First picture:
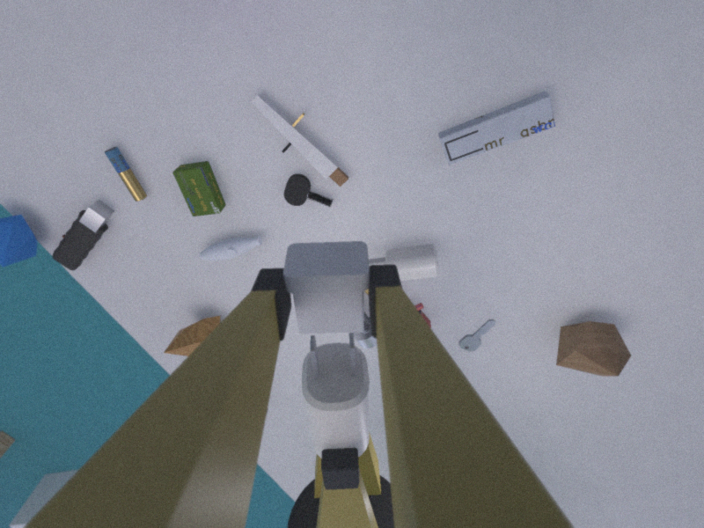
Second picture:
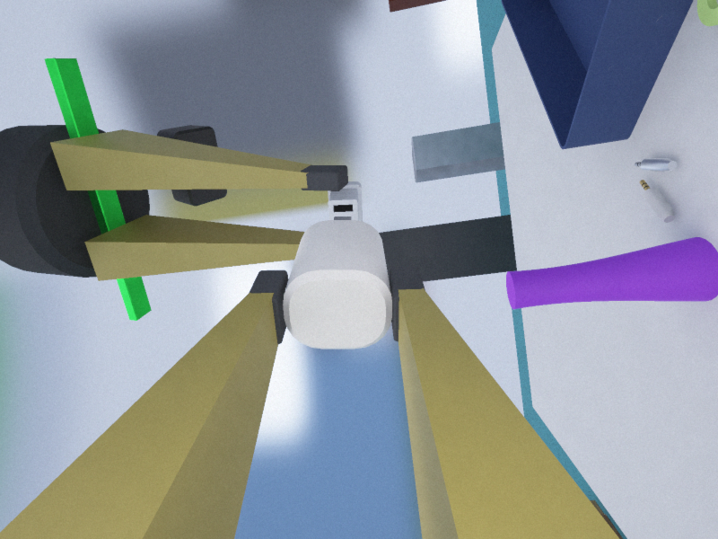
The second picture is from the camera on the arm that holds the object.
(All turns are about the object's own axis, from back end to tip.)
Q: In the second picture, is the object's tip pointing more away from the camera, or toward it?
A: away
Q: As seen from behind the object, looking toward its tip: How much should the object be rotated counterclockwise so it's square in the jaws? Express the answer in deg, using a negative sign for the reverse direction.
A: 1.6
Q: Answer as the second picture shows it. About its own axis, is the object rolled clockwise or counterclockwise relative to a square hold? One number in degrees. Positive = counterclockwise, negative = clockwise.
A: -1.6
